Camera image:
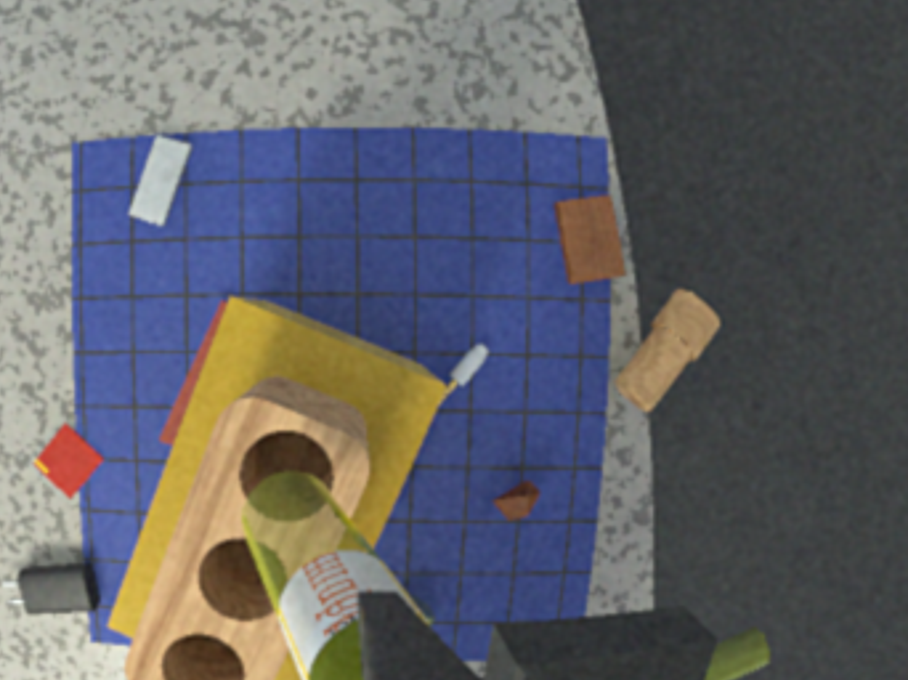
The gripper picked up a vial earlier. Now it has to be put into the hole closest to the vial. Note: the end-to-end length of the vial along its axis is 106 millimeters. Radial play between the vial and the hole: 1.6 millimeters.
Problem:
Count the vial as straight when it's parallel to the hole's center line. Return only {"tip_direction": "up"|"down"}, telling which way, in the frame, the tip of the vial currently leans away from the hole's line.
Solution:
{"tip_direction": "up"}

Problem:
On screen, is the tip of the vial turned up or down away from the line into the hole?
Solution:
up

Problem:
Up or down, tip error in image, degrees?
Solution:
Up 7°

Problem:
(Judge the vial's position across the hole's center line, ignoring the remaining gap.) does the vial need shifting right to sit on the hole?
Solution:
no

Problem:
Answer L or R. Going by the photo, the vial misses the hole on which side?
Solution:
R

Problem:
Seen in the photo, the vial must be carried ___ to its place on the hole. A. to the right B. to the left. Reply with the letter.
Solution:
B

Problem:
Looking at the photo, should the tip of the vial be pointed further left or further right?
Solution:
It should be pointed further right.

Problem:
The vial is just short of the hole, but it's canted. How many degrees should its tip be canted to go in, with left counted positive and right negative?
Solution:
-18°

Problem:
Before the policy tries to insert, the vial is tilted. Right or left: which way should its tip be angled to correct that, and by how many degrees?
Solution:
Right, 18 degrees

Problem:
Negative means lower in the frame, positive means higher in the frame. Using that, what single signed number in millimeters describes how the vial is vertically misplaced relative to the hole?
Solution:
-5.8 mm
